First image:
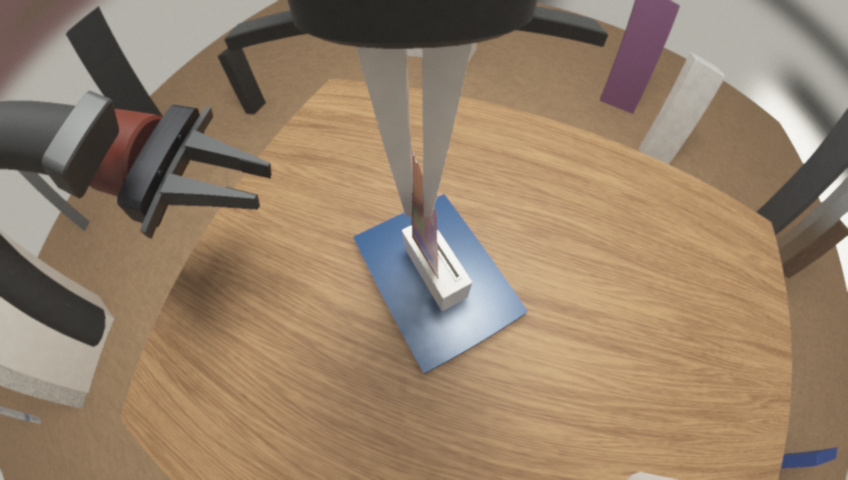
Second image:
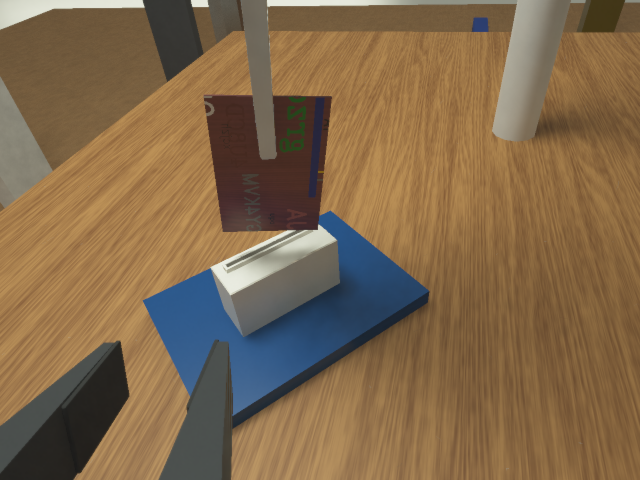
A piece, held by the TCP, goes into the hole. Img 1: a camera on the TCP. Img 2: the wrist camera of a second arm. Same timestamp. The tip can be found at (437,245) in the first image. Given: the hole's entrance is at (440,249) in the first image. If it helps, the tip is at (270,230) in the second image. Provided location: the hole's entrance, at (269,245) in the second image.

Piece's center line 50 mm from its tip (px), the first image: (425,218)
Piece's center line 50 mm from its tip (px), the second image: (269,162)
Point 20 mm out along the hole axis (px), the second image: (263,218)
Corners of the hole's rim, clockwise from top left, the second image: (225,264), (306,225), (309,227), (227,267)
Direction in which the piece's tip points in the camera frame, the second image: [-0.07, 0.65, 0.76]
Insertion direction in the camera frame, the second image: [0.07, 0.75, 0.66]
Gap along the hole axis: 1.3 cm
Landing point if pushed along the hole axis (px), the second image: (274,247)
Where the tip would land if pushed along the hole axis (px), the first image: (437,253)

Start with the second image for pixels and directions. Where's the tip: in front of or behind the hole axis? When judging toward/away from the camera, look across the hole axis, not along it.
In front

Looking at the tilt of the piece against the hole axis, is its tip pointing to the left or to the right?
Left

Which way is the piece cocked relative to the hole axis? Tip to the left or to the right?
Left

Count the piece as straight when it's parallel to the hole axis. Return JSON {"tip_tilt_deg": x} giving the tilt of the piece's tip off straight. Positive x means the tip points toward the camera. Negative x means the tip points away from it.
{"tip_tilt_deg": -10}

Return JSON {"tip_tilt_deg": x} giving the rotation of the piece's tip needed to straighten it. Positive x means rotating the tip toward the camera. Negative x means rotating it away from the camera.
{"tip_tilt_deg": 10}

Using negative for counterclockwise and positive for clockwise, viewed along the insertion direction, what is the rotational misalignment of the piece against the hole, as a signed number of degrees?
+29°

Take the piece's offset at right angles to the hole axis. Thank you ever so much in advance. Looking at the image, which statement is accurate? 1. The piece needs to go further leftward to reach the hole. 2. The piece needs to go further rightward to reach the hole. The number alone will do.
1

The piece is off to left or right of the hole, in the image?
Right

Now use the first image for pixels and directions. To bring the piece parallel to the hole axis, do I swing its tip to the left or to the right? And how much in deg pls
Left, 9 degrees

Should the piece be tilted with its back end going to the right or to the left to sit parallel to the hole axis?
Right
